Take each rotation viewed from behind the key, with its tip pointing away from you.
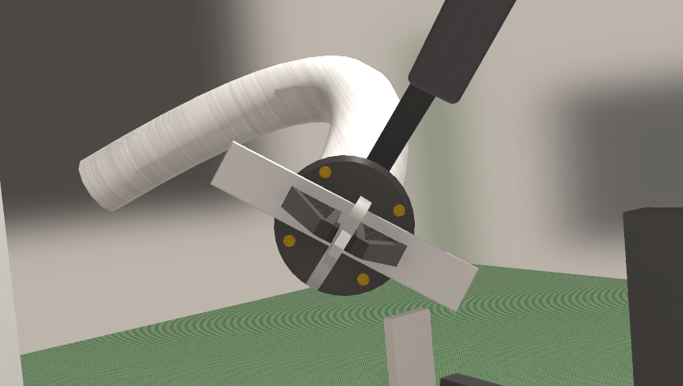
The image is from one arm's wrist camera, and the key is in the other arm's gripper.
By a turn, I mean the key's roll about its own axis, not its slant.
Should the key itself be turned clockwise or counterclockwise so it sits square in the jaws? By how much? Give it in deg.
clockwise, 4 degrees
